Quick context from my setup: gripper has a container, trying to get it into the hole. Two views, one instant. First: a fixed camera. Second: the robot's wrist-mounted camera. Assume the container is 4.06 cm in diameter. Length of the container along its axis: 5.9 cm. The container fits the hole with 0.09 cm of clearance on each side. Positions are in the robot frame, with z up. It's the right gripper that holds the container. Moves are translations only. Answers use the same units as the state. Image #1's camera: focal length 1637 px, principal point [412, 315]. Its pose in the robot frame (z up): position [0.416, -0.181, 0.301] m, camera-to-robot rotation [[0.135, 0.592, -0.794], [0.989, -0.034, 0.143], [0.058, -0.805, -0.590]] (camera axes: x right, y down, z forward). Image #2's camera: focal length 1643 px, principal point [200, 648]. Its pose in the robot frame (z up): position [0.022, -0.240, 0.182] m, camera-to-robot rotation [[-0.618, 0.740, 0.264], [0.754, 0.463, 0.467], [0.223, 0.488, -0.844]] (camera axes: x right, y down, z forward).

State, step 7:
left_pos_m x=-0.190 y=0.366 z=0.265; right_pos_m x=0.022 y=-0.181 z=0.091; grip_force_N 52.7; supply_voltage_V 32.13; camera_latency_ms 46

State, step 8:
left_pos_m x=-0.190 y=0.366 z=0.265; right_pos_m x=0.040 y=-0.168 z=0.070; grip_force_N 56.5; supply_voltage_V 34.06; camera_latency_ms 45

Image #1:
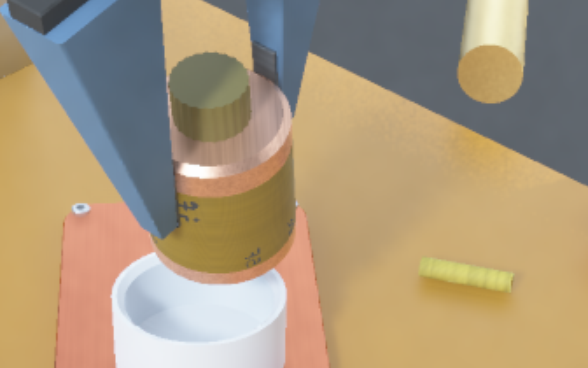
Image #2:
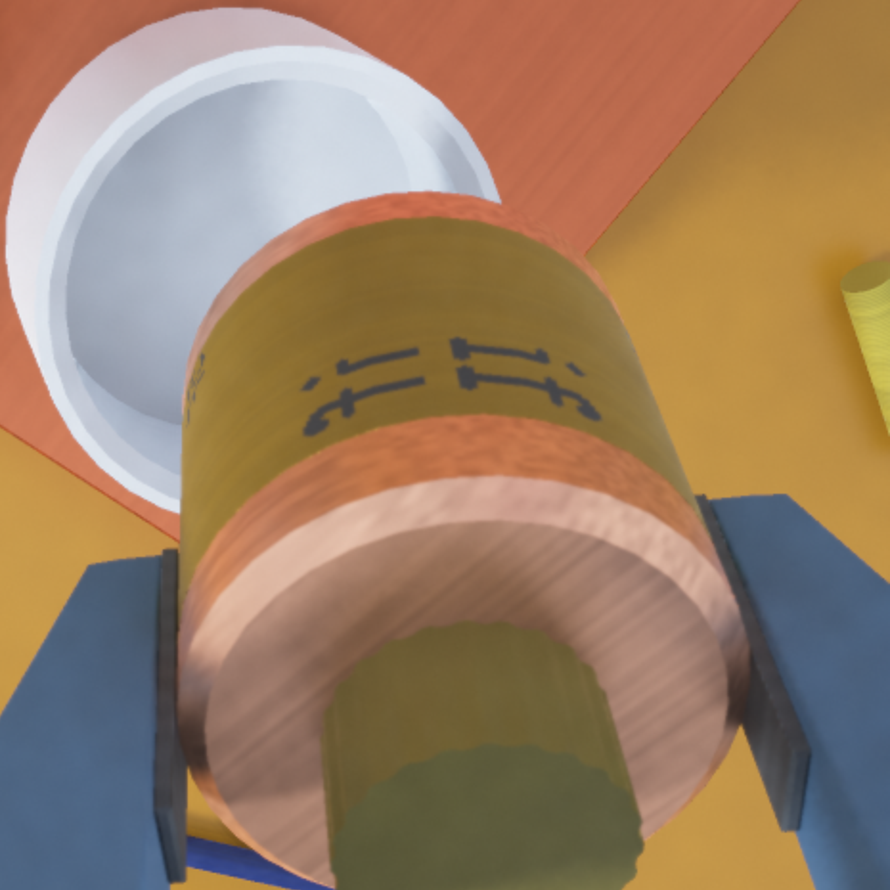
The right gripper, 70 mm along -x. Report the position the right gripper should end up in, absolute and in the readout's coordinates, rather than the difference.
x=-0.030 y=-0.168 z=0.070
